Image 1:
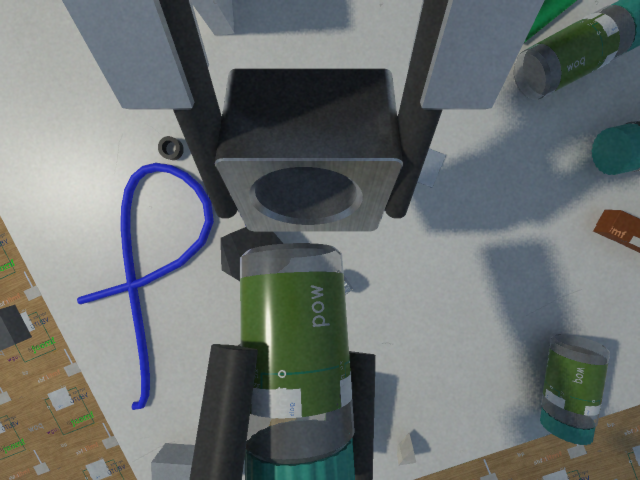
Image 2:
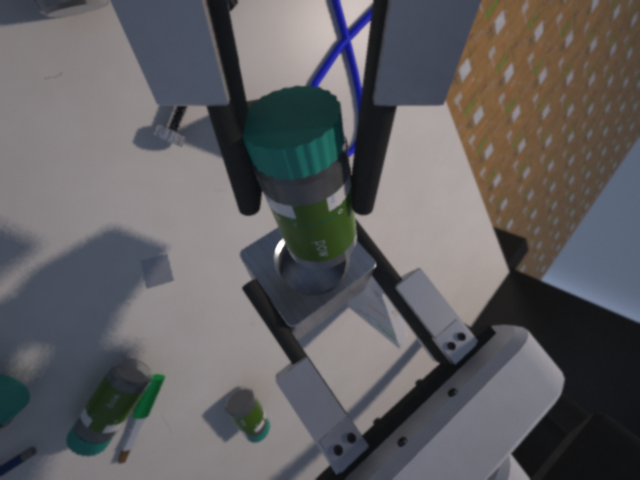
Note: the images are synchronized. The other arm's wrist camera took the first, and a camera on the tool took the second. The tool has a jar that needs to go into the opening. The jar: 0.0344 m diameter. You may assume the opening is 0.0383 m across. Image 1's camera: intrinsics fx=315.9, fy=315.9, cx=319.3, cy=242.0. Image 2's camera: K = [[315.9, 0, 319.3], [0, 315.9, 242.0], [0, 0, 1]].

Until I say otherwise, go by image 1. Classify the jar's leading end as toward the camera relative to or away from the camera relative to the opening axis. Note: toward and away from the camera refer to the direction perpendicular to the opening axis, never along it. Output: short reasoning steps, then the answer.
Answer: Image 1: leading end at [291, 251], opening at [306, 200]
Image 2: leading end at [322, 240], opening at [311, 259]
Let g be the gap along the axis, d the offset away from image 1's camera, and s the offset to the right in image 1
s ≈ -4.7 mm
In image 1 it looks 17.4 mm out along the axis: 0.87 g + 0.5 d + 0.01 s = 17.4
In image 2 it looks 8.9 mm out along the axis: 0.4 g + 0.78 d - 0.48 s = 8.9
Solving: g = 21.5 mm, d = -2.5 mm
Answer: toward

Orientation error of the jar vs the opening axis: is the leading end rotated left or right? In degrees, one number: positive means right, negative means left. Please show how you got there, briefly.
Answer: Leading end at [291, 251]
50 mm back along its center line: [297, 409]
If it were straight, that would be at [285, 417]
The difference has a component of 11.7 px right
At about 3.38 px/mm, that's 11.7 / 3.38 = 3.5 mm
Its rear end leans asin(3.5 / 50) = 4° that way, so its leading end points left
Answer: -4

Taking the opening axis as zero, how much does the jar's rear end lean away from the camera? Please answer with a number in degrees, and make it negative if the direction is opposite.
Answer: 12
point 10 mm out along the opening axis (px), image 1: [305, 224]
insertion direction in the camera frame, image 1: [0.00, -0.92, 0.38]
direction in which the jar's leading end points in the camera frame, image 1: [-0.05, -0.98, 0.18]
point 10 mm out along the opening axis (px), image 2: [311, 251]
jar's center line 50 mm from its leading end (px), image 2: [302, 164]
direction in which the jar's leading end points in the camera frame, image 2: [0.15, 0.56, 0.82]
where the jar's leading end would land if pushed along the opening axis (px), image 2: [321, 258]
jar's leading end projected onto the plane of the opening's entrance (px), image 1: [293, 196]
